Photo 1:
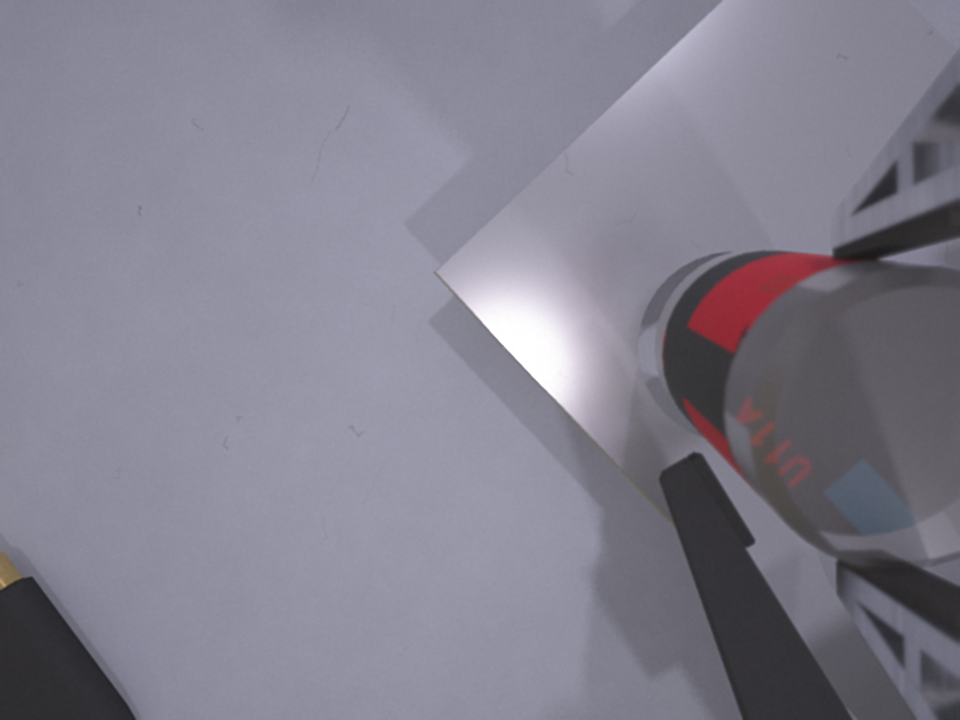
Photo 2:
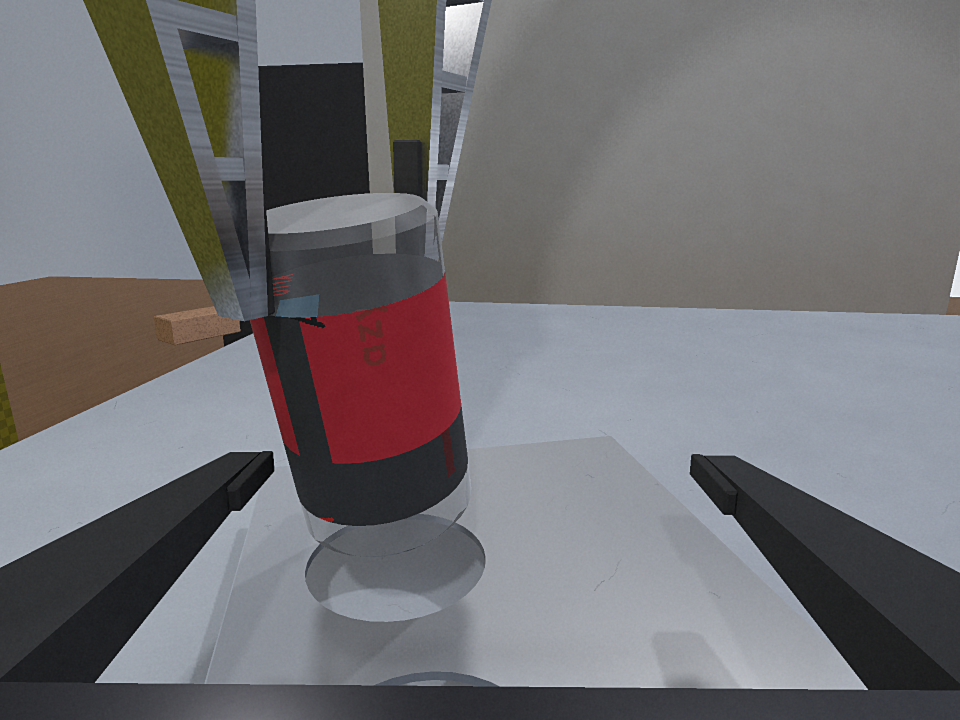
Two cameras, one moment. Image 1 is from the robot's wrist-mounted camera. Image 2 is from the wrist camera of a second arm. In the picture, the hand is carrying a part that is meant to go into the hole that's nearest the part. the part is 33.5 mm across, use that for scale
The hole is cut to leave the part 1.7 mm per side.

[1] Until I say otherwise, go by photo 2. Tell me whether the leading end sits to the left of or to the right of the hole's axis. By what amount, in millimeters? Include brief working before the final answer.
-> Leading end at (390, 504), hole at (396, 559)
Gap along the axis ≈ 12.4 mm
Pushed straight in, it lands at (393, 557)
Its miss has a component of 3.5 px left
Scale that way ≈ 4.85 px/mm
Offset = 3.5 / 4.85 = 0.7 mm
So: left, 0.7 mm

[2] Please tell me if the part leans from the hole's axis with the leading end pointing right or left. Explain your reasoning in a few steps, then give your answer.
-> Leading end at (390, 504)
50 mm back along its center line: (344, 267)
If it were straight, that would be at (378, 257)
The difference has a component of 32.9 px left
At about 5.82 px/mm, that's 32.9 / 5.82 = 5.7 mm
Its rear end leans asin(5.7 / 50) = 7° that way, so its leading end points right
So: right

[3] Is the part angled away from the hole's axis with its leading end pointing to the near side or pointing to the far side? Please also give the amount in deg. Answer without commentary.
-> far side, 8 deg

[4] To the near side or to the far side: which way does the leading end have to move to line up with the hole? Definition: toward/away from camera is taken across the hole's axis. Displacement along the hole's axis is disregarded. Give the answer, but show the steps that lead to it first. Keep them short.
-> Photo 2: leading end at (390, 504), hole at (396, 559)
Photo 1: leading end at (747, 343), hole at (734, 347)
Let g be the gap along the axis, d the offset away from photo 2's camera, and s the offset to the right in photo 2
s ≈ -0.7 mm
In photo 2 it looks 10.8 mm out along the axis: 0.83 g + 0.56 d = 10.8
In photo 1 it looks -0.4 mm across the axis (down is positive): -0.81 d - 0.58 s = -0.4
Solving: g = 12.3 mm, d = 1.0 mm
So: near side

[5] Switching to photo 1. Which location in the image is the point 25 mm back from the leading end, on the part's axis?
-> (798, 368)

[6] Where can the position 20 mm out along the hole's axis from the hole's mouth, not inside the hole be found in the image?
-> (768, 344)

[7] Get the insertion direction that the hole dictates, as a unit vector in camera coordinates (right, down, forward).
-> [0.03, 0.01, 1.00]

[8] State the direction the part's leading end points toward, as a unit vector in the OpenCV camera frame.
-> [0.03, -0.17, 0.99]

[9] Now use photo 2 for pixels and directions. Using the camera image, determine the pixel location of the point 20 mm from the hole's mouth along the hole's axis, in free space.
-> (392, 472)

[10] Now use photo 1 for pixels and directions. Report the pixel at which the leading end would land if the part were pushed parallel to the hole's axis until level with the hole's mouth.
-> (728, 345)
